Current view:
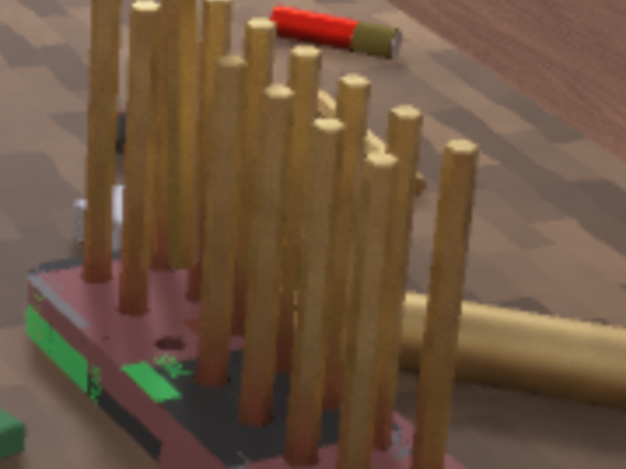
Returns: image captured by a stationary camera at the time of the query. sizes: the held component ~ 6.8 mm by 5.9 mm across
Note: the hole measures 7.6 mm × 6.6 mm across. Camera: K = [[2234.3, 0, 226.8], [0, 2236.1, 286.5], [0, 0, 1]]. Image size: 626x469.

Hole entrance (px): (171, 342)
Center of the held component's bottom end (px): (183, 263)
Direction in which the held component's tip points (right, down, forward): [-0.01, 0.86, 0.50]
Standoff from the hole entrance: 19.0 mm
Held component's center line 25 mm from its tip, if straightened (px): (189, 159)
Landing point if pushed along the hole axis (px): (179, 339)
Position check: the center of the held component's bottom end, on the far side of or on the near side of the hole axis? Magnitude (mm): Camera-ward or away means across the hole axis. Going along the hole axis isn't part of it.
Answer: 1.8 mm to the far side
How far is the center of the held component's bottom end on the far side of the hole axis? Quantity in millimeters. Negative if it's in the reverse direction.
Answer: 1.8
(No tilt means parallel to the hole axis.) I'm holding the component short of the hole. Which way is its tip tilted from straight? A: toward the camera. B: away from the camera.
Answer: B
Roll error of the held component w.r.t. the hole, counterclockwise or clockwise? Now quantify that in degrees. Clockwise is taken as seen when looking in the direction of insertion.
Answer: Hard to tell from this view: probably between 14 degrees clockwise and 39 degrees counterclockwise. A closer look or another angle would help.
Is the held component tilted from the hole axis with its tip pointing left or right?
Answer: Right
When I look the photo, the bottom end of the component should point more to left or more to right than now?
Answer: left
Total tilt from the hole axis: 6 degrees
